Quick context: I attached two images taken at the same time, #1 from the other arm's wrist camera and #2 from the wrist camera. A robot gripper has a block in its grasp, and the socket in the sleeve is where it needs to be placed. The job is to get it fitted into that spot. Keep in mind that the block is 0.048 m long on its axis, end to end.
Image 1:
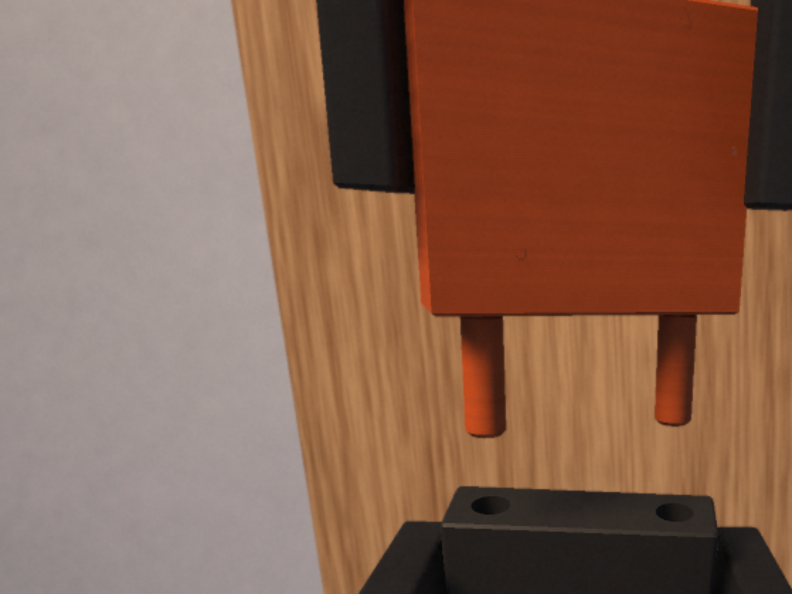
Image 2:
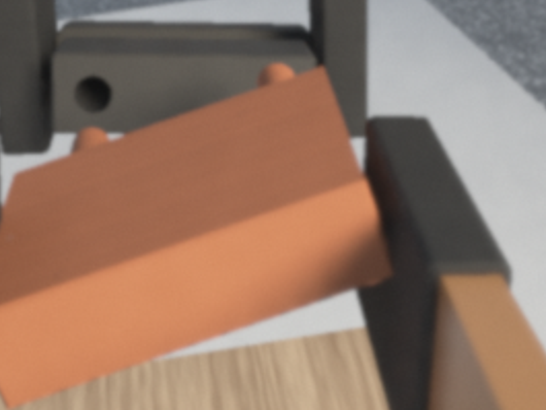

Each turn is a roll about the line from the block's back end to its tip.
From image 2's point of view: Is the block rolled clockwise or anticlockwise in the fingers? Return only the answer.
anticlockwise

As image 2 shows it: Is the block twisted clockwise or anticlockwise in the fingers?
anticlockwise

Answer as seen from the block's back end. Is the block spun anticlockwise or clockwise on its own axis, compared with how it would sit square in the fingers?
anticlockwise

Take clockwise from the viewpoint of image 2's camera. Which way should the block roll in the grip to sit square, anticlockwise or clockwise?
clockwise
